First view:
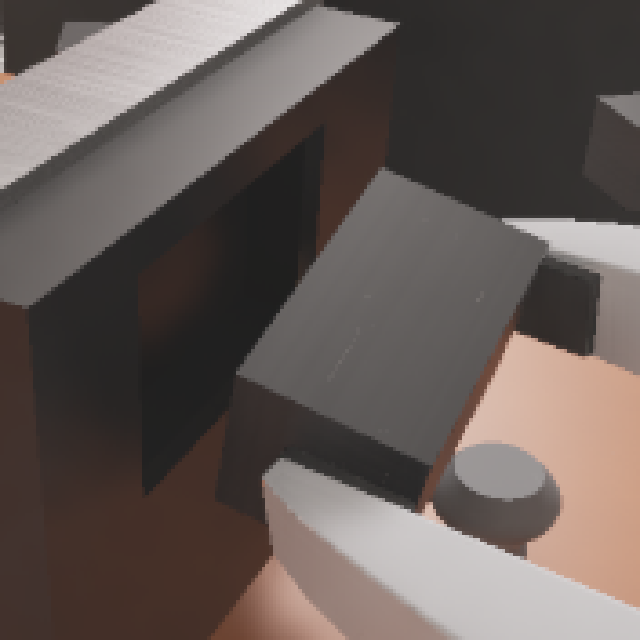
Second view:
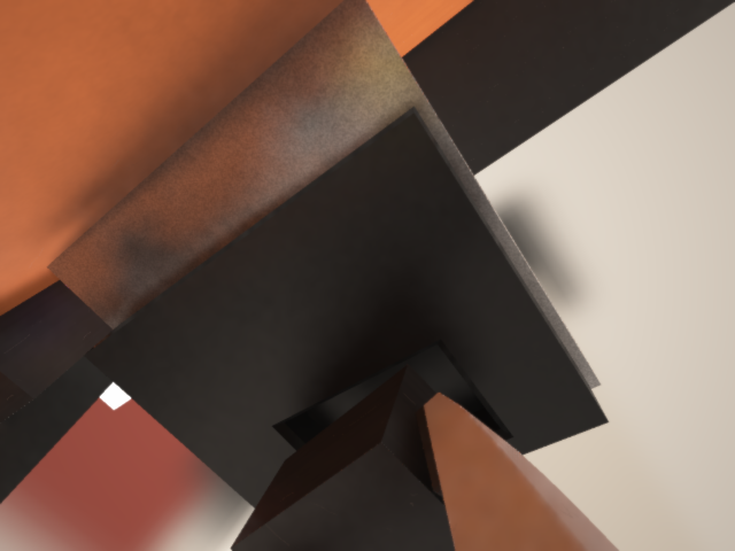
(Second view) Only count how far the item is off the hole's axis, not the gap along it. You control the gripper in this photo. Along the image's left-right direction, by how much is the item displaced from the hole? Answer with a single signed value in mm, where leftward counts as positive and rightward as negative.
+1.4 mm
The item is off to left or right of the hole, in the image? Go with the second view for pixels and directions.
Left
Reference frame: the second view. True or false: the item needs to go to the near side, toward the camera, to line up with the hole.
False
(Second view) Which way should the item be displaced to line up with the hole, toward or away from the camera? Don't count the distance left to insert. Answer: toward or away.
away
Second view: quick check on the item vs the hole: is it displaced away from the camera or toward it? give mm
toward the camera, 1.3 mm
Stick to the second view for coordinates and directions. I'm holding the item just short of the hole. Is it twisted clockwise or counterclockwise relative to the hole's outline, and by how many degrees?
Counterclockwise, 12 degrees.
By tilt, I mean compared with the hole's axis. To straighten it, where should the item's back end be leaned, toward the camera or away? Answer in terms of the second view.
It should be leaned away from the camera.
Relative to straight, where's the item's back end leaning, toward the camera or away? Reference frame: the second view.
It's leaning toward the camera.
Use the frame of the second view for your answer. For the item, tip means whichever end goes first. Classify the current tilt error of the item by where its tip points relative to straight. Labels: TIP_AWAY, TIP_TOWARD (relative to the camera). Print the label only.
TIP_AWAY
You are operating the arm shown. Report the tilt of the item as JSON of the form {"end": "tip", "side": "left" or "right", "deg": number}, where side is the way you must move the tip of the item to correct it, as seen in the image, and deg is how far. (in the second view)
{"end": "tip", "side": "left", "deg": 9}
